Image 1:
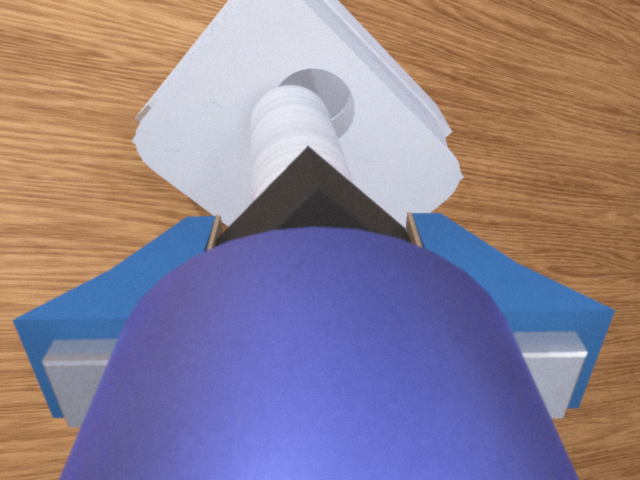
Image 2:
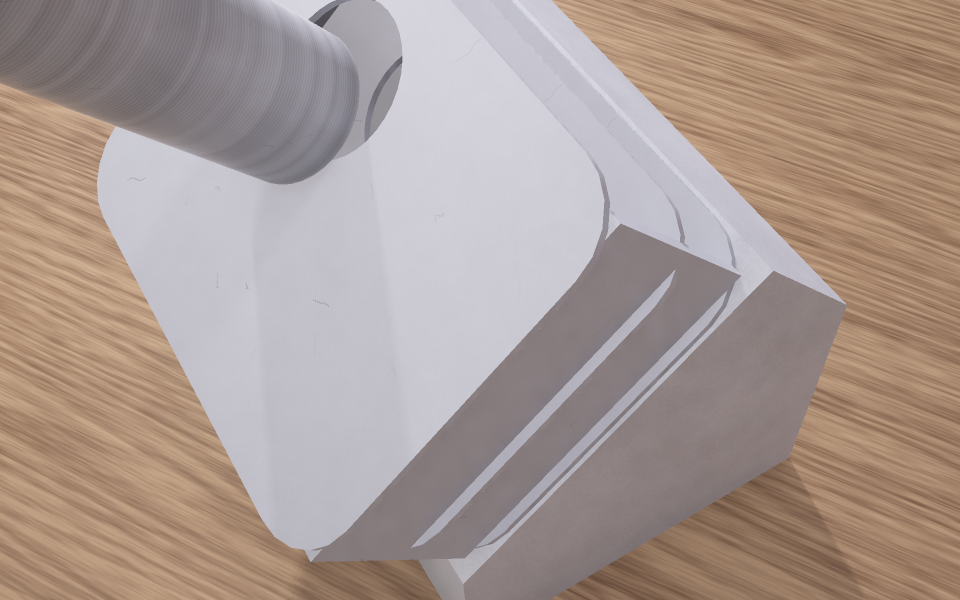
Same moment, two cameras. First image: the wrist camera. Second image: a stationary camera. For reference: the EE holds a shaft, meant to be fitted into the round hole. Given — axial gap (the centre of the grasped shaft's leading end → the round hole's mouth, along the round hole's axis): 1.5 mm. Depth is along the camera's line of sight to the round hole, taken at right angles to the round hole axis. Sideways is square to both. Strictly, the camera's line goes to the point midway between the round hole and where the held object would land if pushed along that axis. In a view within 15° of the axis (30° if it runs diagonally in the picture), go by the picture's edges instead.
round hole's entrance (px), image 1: (313, 110)
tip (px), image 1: (290, 124)
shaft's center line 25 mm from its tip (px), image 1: (295, 152)
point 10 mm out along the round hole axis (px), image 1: (313, 120)
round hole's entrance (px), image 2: (336, 78)
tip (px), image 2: (294, 105)
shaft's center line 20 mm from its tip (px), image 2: (216, 69)
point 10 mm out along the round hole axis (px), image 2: (296, 59)
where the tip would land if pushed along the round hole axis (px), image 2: (300, 108)
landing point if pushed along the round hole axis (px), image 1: (290, 123)
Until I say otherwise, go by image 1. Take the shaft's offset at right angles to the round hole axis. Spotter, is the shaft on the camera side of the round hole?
No
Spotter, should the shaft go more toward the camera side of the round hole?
Yes
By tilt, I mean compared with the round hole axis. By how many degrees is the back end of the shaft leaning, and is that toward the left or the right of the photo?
6°, toward the right.
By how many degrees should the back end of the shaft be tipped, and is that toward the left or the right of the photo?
6°, toward the left.
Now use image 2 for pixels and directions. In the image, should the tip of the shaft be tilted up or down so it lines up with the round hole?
up
